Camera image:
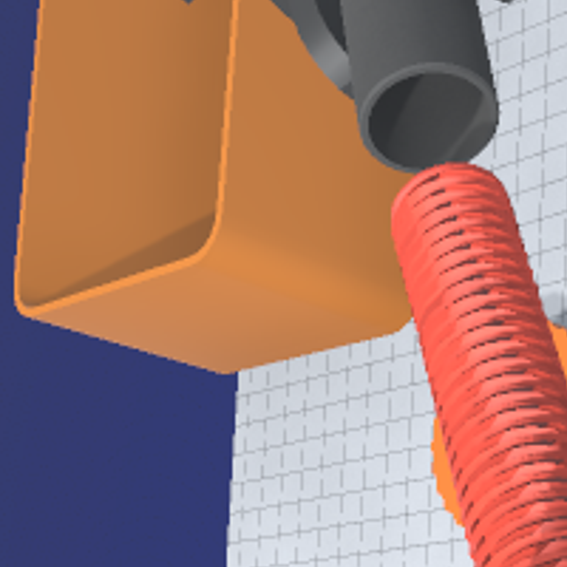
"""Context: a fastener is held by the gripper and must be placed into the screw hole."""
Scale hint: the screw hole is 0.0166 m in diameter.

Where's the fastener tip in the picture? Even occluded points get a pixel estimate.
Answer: (449, 210)
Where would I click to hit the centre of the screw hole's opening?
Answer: (429, 122)
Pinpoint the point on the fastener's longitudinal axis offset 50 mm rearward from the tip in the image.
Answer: (530, 500)
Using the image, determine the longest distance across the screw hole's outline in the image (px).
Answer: 123 px
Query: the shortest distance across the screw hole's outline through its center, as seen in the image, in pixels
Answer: 95 px
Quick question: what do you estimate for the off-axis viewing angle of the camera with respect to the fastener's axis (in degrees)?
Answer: 40°
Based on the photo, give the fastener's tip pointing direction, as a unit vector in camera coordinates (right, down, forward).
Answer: [-0.19, -0.79, 0.59]
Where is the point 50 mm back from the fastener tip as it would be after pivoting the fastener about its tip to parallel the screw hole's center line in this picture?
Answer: (506, 529)
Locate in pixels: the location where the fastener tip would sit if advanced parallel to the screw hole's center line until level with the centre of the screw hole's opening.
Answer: (431, 110)
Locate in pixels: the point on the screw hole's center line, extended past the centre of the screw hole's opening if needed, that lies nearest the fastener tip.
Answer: (447, 222)
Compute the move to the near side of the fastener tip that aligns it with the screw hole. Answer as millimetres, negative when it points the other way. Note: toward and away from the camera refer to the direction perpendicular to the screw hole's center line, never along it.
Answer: -2
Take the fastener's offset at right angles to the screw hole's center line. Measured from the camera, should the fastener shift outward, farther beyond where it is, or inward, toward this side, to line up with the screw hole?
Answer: Outward
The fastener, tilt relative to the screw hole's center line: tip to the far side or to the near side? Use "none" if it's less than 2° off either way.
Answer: Far side
